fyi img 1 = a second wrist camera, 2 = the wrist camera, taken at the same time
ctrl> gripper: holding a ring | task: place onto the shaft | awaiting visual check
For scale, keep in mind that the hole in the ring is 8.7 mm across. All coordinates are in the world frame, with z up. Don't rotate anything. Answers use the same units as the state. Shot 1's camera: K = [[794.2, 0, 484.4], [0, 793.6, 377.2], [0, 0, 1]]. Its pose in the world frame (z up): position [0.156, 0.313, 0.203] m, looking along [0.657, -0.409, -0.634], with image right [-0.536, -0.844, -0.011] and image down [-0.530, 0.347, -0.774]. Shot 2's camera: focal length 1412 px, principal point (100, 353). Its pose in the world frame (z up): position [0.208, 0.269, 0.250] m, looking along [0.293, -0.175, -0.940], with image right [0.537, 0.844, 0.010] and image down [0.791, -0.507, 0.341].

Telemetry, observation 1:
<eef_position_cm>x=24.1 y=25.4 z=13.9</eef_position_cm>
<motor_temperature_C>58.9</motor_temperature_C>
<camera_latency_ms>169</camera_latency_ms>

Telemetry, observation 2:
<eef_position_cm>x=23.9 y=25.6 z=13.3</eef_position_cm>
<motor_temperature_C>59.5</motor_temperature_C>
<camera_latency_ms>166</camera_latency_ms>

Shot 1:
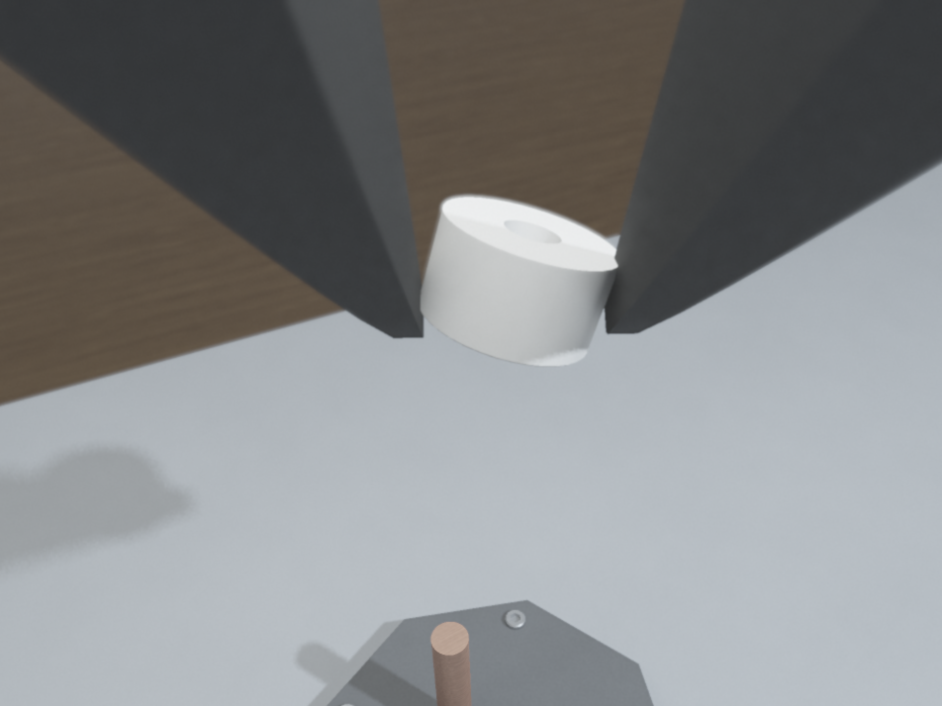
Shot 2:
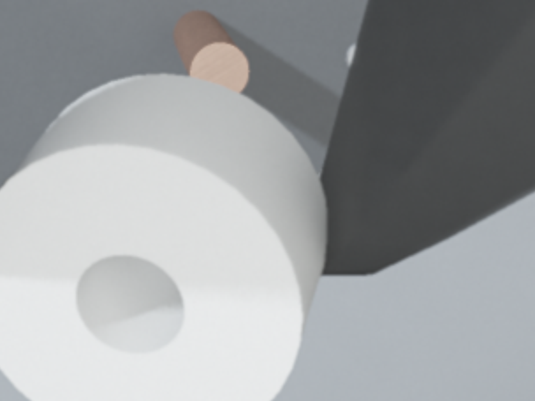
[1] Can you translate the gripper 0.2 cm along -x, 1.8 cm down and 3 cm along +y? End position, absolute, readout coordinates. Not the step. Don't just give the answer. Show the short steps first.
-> Now at x=23.9 y=25.6 z=13.3
Move by x=-0.2 y=3.0 z=-1.8
x: 23.9 - 0.2 = 23.7
y: 25.6 + 3.0 = 28.6
z: 13.3 - 1.8 = 11.5
Answer: x=23.7 y=28.6 z=11.5
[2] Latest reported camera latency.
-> 166 ms
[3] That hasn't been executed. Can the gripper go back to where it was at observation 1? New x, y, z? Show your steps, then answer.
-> Now at x=23.9 y=25.6 z=13.3
Move by x=0.2 y=-0.2 z=0.6
x: 23.9 + 0.2 = 24.1
y: 25.6 - 0.2 = 25.4
z: 13.3 + 0.6 = 13.9
Answer: x=24.1 y=25.4 z=13.9
